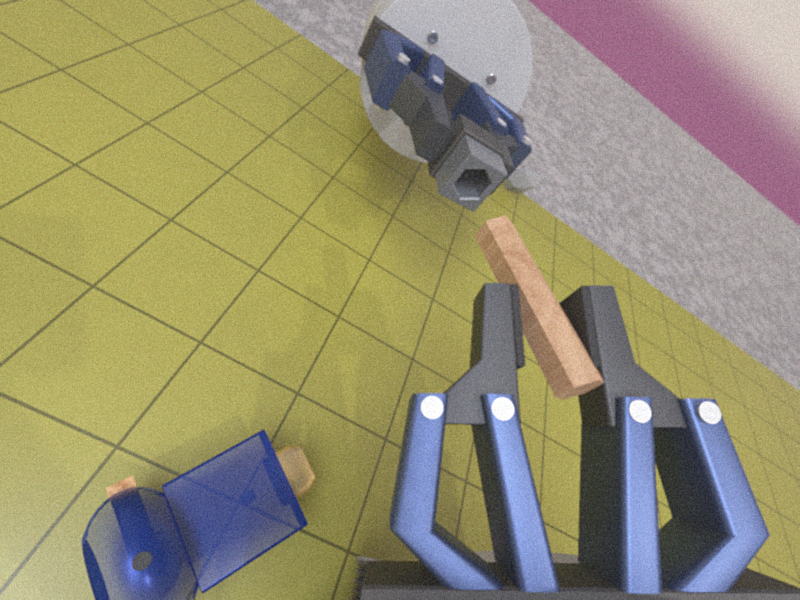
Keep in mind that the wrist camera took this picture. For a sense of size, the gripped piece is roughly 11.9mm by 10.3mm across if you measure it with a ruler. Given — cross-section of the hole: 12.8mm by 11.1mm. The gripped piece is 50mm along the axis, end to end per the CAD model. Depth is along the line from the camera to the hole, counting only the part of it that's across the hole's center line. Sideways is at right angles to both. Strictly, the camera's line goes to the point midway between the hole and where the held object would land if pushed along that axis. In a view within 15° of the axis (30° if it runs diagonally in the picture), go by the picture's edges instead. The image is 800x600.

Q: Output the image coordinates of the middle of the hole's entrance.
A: [472, 184]

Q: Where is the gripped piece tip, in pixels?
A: [493, 229]

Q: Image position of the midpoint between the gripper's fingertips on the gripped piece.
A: [539, 293]

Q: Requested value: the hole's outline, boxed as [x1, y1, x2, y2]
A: [454, 170, 490, 198]

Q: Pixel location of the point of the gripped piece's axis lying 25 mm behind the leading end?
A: [531, 299]

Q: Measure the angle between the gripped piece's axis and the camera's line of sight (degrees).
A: 55

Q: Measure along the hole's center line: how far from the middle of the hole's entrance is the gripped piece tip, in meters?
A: 0.0271 m

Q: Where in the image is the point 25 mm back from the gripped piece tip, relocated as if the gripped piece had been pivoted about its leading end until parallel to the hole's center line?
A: [512, 293]

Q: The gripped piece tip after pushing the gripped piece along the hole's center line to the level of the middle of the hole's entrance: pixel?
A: [478, 177]

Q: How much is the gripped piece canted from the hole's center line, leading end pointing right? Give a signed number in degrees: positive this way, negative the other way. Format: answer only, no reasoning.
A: -10

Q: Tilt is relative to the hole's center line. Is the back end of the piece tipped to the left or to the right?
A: right

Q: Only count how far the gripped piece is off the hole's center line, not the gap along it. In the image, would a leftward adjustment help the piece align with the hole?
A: Yes

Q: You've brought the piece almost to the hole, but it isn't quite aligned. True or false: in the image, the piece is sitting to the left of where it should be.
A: False

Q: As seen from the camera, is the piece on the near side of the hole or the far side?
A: near

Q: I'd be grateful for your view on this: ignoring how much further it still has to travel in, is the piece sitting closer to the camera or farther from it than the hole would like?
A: closer

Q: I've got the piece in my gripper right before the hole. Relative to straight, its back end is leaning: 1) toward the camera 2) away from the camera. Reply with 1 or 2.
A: 2

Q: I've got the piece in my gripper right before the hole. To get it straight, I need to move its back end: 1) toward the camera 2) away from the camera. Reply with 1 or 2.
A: 1

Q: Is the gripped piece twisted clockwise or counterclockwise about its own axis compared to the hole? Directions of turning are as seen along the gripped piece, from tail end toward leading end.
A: Counterclockwise

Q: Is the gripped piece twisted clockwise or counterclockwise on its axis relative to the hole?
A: Counterclockwise

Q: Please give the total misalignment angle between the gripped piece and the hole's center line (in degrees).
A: 16
